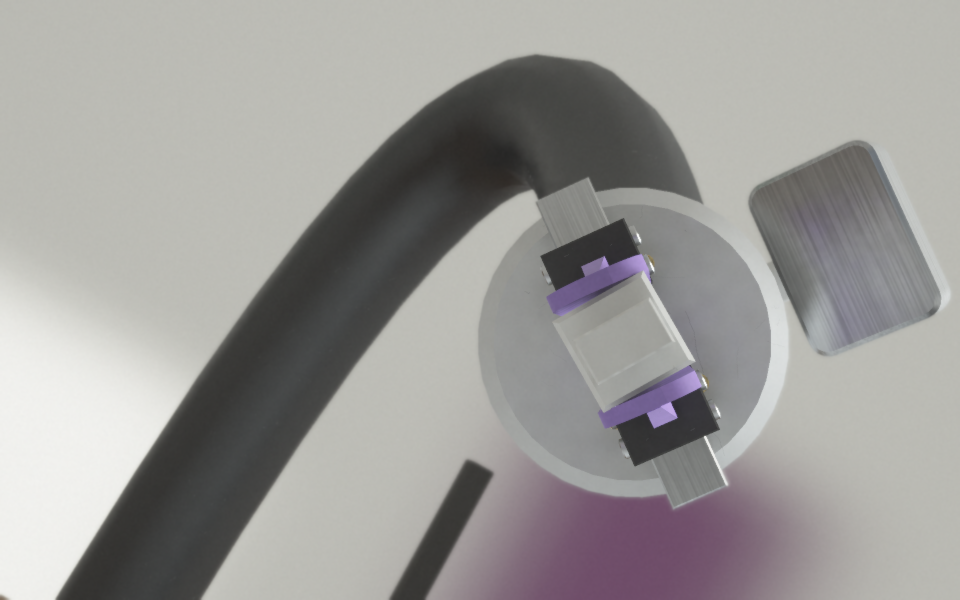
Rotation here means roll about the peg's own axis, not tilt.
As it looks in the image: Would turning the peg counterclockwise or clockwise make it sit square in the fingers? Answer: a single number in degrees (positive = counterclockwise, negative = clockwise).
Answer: -5
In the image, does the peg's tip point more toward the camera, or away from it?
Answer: Toward
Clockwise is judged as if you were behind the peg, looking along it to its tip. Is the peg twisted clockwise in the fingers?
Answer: Yes
